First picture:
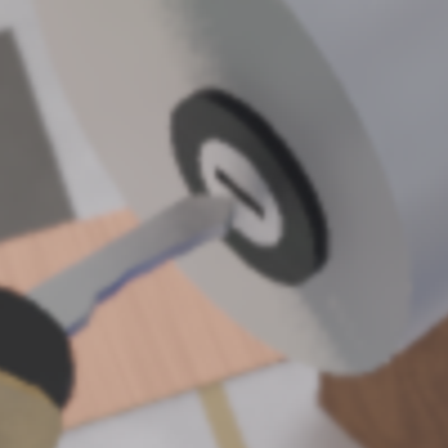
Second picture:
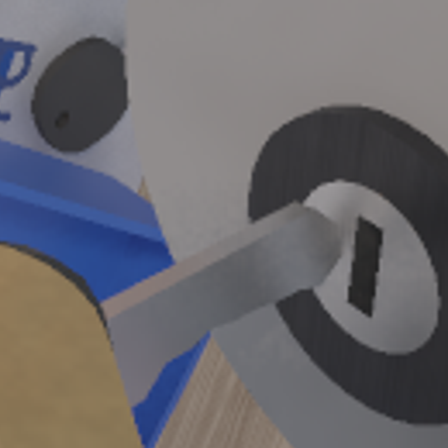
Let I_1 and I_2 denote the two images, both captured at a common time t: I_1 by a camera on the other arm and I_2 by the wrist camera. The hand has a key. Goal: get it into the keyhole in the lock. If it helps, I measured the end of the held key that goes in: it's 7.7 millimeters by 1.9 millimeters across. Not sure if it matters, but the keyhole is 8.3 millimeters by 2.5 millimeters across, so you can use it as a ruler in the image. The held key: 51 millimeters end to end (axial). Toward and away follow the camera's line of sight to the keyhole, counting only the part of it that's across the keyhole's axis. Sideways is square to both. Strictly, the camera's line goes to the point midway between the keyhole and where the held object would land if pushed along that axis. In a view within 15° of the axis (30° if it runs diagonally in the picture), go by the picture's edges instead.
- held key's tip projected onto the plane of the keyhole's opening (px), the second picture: (337, 234)
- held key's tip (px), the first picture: (229, 206)
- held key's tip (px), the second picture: (332, 237)
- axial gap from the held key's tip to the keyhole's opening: 1 mm
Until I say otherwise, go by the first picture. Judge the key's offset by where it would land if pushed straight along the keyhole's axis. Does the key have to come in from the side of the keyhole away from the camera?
Yes
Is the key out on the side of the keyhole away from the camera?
Yes
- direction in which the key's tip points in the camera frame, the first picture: [0.70, -0.45, 0.55]
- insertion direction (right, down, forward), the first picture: [0.71, -0.51, 0.48]
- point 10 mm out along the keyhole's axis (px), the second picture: (274, 308)
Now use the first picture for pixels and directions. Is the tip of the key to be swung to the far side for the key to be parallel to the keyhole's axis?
no
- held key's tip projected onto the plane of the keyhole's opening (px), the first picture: (233, 203)
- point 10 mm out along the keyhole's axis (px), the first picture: (171, 240)
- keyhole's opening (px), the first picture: (240, 193)
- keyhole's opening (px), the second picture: (365, 266)
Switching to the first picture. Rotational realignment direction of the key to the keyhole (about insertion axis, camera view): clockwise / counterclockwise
clockwise
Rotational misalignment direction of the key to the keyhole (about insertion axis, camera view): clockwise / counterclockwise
counterclockwise
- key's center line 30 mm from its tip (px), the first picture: (14, 335)
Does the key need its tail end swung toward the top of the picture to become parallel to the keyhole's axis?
no
